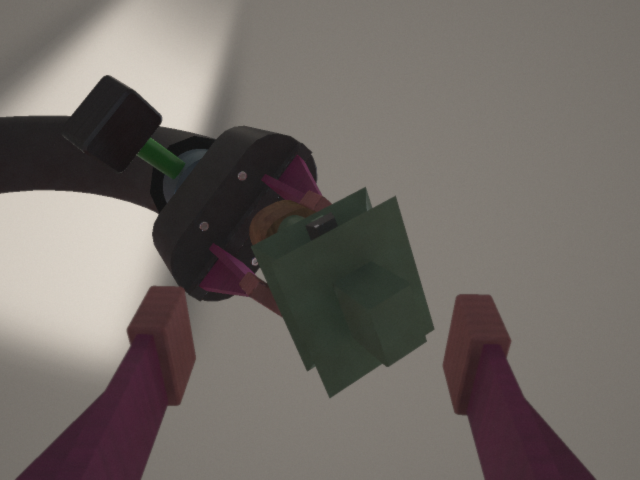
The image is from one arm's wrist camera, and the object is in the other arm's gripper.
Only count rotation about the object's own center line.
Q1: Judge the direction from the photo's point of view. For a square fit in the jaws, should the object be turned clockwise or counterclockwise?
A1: Counterclockwise

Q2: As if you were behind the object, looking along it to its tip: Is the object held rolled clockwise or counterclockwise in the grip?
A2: Counterclockwise

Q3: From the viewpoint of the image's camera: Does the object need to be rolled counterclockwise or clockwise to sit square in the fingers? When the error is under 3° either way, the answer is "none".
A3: Counterclockwise

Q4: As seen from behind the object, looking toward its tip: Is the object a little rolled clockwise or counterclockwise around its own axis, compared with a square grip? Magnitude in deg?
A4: Counterclockwise, 28°
